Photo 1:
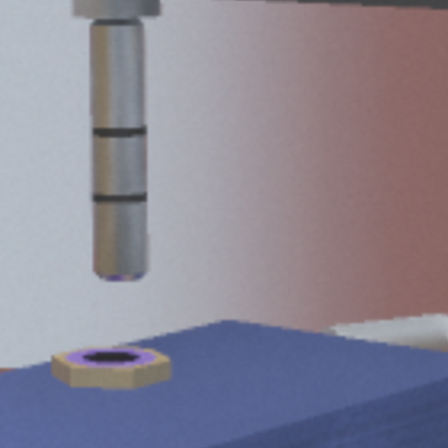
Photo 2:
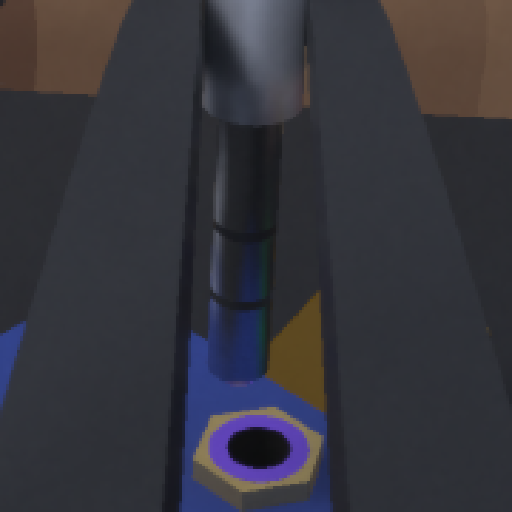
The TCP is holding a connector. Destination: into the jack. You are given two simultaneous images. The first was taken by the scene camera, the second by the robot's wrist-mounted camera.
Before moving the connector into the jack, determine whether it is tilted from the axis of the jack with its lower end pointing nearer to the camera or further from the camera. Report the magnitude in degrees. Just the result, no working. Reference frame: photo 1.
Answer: 1 degree nearer
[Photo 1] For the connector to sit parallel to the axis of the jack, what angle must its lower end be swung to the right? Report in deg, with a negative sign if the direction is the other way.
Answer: 0
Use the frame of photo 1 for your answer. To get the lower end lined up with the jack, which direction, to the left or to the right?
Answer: left
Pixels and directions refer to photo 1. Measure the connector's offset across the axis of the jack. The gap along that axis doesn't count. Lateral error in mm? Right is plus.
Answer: 1 mm
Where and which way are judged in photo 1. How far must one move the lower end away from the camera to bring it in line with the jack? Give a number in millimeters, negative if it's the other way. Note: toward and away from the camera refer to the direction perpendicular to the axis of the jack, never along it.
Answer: 2
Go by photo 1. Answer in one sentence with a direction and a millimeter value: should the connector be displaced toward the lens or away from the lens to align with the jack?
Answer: It should be displaced 2 mm away from the lens.
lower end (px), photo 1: [120, 278]
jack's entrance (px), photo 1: [111, 357]
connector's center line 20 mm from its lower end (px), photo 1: [118, 103]
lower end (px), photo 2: [237, 372]
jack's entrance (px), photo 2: [259, 447]
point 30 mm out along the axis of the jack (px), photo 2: [268, 184]
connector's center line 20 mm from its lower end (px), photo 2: [246, 193]
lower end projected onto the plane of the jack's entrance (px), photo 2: [234, 454]
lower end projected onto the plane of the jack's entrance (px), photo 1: [121, 361]
